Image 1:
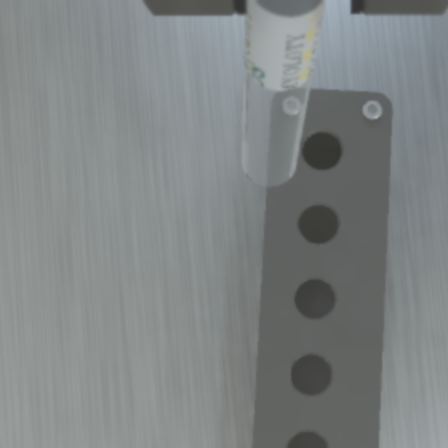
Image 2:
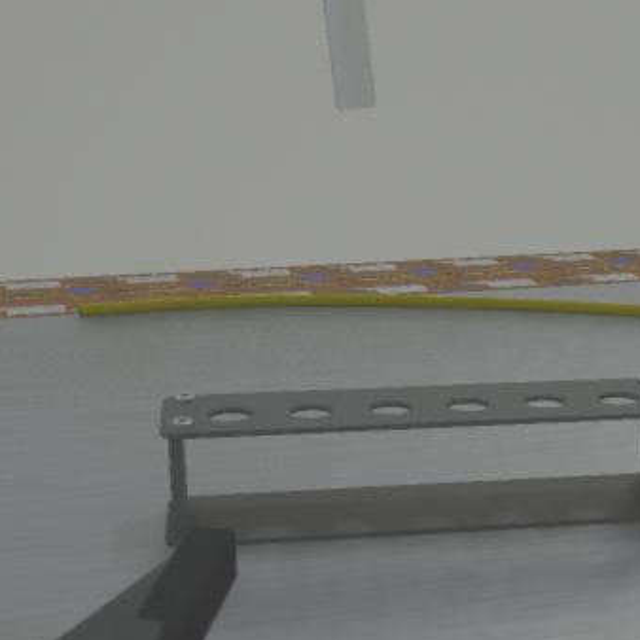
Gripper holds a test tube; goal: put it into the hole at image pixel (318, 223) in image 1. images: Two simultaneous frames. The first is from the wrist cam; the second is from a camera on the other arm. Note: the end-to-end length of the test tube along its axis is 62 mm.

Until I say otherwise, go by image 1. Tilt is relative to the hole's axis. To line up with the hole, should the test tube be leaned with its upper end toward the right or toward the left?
Its upper end should be leaned toward the left.
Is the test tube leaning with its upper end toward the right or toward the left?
Its upper end is leaning toward the right.
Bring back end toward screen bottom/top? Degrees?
Toward screen bottom, 6.0°
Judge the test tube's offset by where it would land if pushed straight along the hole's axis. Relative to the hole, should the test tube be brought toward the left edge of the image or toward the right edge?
It should be brought toward the right edge.
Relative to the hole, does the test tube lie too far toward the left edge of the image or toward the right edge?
It lies too far toward the left edge.
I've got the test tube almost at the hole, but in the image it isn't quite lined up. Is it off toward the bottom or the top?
bottom
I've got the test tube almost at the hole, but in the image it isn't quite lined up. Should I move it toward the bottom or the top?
top
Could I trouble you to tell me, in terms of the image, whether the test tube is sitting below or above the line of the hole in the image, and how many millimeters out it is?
Below, 11.2 mm
